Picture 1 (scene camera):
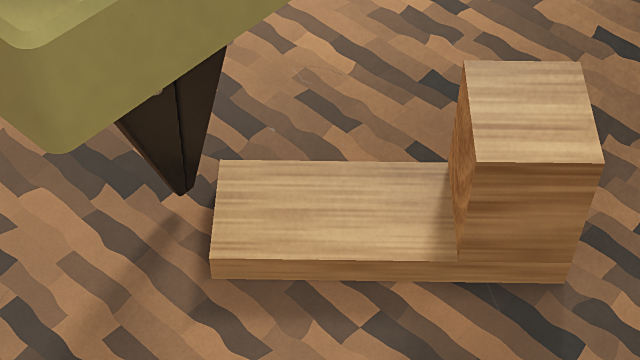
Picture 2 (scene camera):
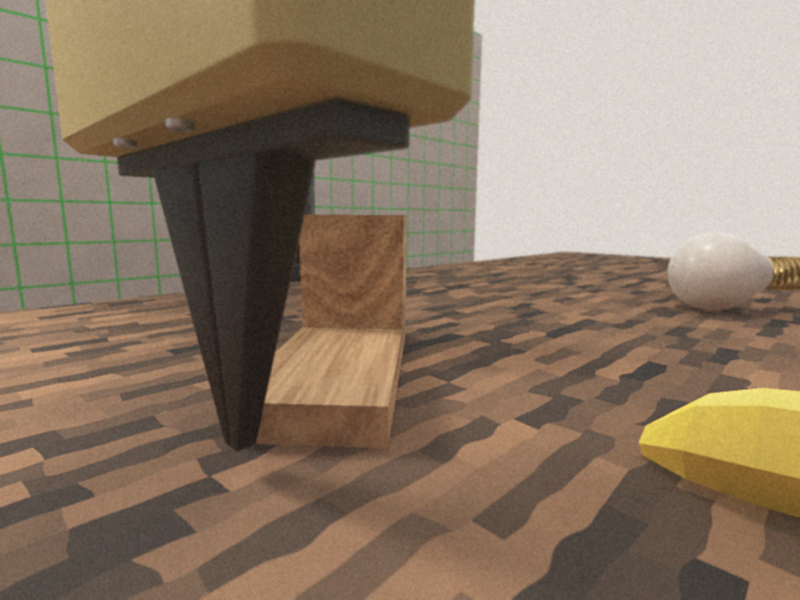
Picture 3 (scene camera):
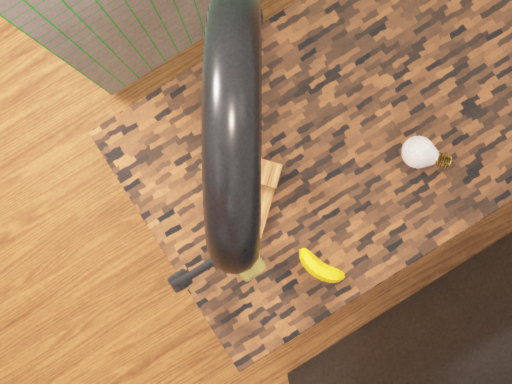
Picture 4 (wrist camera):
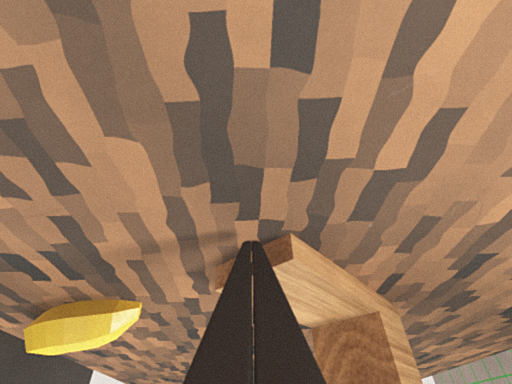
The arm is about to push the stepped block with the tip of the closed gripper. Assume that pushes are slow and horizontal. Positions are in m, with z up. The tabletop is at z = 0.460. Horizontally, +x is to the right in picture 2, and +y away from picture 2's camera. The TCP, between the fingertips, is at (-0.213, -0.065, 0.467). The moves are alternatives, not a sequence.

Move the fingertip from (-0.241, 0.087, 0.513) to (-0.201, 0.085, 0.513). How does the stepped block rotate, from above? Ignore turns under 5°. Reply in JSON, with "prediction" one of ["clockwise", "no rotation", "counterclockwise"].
{"prediction": "clockwise"}

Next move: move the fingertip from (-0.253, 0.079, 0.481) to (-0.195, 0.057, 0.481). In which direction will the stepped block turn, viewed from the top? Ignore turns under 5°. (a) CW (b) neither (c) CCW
a

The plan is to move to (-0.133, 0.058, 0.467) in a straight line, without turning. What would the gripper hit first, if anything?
The stepped block

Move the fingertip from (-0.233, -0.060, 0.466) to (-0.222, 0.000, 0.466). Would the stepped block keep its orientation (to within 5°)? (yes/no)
yes

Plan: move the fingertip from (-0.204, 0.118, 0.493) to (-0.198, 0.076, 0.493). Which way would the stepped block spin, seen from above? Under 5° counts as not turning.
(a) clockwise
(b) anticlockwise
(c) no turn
c

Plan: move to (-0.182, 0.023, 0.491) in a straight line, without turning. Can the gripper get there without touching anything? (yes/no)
no

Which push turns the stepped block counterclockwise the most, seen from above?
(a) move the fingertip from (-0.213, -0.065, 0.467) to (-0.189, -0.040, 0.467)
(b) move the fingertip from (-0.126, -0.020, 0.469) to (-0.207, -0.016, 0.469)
(a)

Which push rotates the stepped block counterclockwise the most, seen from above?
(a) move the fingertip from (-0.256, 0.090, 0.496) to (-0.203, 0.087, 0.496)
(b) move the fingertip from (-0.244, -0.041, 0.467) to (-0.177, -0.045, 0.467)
(b)

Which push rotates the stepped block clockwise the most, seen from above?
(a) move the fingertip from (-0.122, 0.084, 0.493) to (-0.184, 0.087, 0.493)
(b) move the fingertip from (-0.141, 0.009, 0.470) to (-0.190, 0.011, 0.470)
(b)

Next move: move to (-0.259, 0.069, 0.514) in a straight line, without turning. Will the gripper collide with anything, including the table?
Yes
